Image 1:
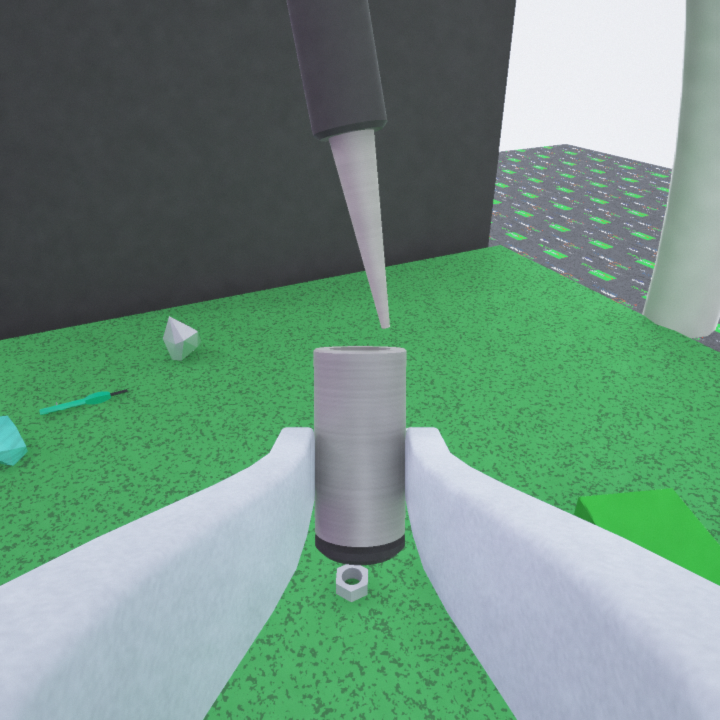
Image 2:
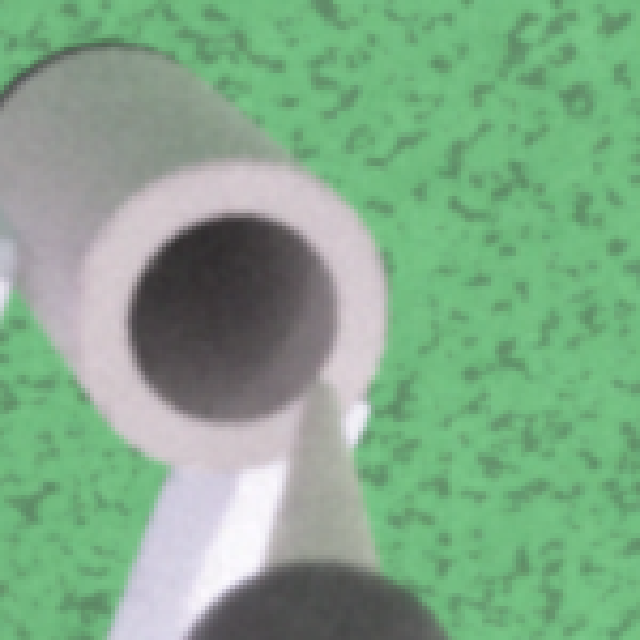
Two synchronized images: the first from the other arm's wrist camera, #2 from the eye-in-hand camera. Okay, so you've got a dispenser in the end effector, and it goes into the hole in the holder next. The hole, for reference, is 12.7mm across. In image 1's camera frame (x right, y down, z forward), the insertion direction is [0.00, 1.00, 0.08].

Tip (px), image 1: [385, 327]
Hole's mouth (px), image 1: [360, 348]
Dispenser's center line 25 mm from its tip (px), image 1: [362, 199]
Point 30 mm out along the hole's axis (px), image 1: [360, 198]
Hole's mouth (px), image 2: [234, 320]
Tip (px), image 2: [322, 392]
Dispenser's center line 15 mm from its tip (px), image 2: [320, 498]
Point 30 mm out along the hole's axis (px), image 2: [365, 465]
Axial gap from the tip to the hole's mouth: 4.4 mm
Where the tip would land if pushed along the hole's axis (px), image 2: [303, 372]
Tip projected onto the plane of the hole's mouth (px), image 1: [385, 349]
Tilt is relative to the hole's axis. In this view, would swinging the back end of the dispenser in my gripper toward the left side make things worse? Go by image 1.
Yes
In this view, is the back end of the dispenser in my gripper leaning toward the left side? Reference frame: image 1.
Yes
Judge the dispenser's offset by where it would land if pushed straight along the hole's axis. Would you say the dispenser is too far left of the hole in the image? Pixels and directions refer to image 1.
No
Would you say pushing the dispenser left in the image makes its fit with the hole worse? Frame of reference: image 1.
No
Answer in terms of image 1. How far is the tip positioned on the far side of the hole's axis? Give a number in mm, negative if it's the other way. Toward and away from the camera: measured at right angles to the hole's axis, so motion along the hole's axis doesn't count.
-1.5
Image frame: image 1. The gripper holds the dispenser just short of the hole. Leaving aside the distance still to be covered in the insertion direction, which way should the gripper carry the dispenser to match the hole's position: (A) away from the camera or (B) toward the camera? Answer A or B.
A
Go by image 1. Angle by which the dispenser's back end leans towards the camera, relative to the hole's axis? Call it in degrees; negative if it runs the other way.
11.9
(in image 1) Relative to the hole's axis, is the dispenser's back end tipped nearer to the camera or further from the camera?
Nearer
